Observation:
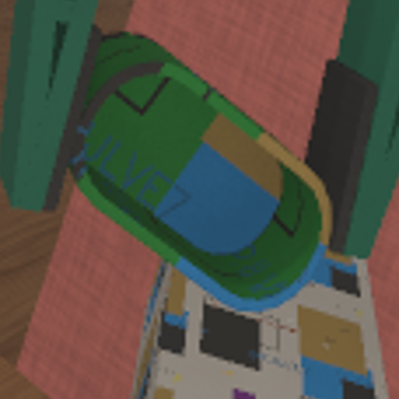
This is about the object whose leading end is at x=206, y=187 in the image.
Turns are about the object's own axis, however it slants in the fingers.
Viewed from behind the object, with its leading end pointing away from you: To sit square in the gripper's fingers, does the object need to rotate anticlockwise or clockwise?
Clockwise
